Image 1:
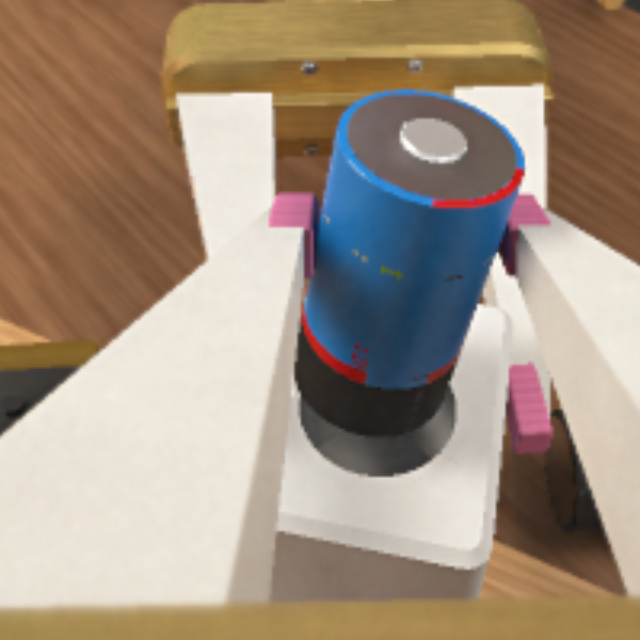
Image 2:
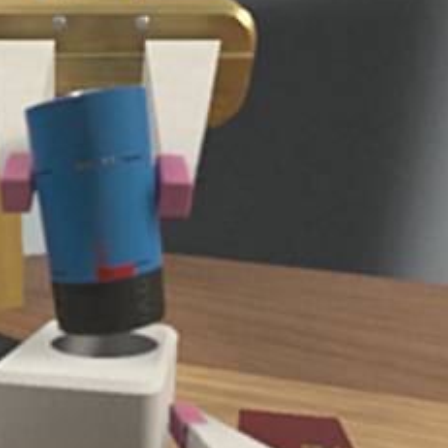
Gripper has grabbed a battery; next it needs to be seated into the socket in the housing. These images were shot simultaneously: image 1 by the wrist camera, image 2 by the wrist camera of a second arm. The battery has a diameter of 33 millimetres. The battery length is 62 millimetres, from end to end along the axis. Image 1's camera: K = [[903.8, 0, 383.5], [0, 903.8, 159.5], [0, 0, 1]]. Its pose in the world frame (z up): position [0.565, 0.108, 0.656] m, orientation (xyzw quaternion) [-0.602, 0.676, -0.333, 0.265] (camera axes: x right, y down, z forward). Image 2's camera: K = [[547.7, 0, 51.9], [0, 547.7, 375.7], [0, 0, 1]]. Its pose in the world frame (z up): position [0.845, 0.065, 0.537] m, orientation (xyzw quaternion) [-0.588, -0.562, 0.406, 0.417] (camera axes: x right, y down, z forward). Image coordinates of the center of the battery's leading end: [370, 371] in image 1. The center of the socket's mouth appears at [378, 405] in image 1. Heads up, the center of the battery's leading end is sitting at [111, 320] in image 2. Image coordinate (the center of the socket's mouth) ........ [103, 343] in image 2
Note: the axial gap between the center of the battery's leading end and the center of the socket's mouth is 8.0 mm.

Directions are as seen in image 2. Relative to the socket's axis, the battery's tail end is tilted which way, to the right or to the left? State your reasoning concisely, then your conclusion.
Tip at [111, 320]
50 mm back along its center line: [89, 143]
If it were straight, that would be at [114, 141]
The difference has a component of 24.2 px to the left
At about 3.67 px/mm, that's 24.2 / 3.67 = 6.6 mm
Its tail end leans asin(6.6 / 50) = 8° that way, so its tip points to the right
So: left
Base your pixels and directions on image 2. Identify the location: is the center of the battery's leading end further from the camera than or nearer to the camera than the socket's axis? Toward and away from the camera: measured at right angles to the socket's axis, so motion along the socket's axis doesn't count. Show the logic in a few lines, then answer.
Image 2: tip at [111, 320], socket at [103, 343]
Image 1: tip at [370, 371], socket at [378, 405]
Let g be the gap along the axis, d the offset away from image 2's camera, and s the offset to the right in image 2
s ≈ 2.1 mm
In image 2 it looks 7.0 mm out along the axis: 0.96 g + 0.26 d = 7.0
In image 1 it looks 6.7 mm out along the axis: 0.58 g - 0.82 d - 0.05 s = 6.7
Solving: g = 8.0 mm, d = -2.6 mm
So: nearer
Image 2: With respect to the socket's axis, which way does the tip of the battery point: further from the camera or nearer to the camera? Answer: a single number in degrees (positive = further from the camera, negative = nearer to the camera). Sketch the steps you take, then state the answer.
If it were straight, the battery would be seen about 77° from end-on
It's seen about 75° from end-on
Its tail end leans 77 - 75 = 2° nearer to the camera, so its tip points further from the camera
So: 2
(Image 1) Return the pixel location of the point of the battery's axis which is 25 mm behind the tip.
[392, 289]
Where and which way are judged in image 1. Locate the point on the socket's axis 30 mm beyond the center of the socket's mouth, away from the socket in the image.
[385, 313]
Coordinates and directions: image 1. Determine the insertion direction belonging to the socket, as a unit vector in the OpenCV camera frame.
[-0.05, 0.77, 0.64]
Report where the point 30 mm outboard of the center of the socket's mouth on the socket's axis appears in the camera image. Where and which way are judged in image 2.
[105, 245]
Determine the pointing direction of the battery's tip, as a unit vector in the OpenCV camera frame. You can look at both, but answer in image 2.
[0.15, 0.93, 0.34]
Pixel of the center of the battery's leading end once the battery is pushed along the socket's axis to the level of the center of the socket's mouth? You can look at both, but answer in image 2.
[110, 345]
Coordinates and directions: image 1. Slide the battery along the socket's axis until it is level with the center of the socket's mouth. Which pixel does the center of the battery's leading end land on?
[368, 394]
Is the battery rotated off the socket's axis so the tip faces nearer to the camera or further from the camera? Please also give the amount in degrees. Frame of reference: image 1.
3° nearer
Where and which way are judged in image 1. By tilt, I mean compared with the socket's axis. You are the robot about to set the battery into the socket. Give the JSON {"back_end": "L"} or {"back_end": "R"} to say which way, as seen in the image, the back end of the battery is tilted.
{"back_end": "R"}
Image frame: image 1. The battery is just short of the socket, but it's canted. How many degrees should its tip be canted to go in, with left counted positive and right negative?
-7°
